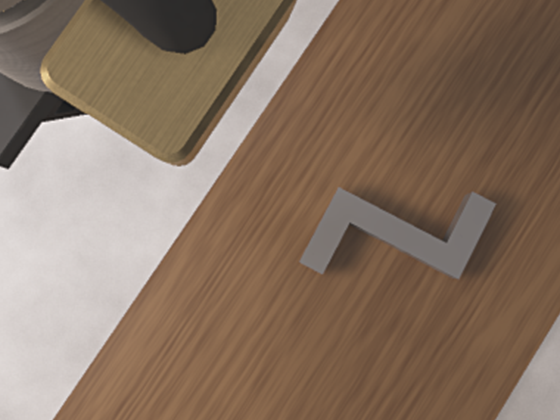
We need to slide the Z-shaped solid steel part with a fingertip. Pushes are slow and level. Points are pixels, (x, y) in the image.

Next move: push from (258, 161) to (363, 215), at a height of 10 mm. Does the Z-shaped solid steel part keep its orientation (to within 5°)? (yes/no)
yes
